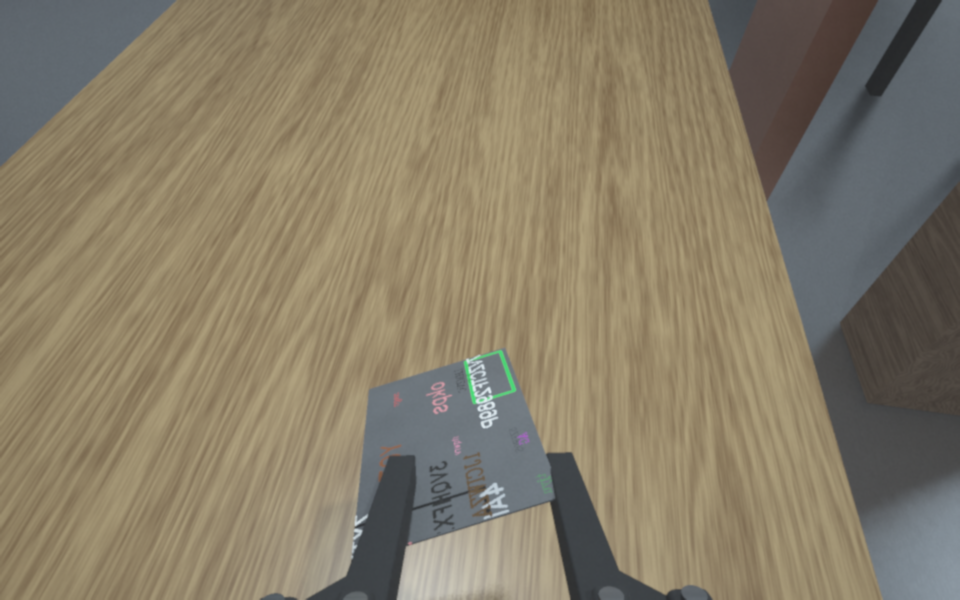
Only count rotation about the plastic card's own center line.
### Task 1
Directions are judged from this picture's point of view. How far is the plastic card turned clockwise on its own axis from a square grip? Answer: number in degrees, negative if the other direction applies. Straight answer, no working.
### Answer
-15
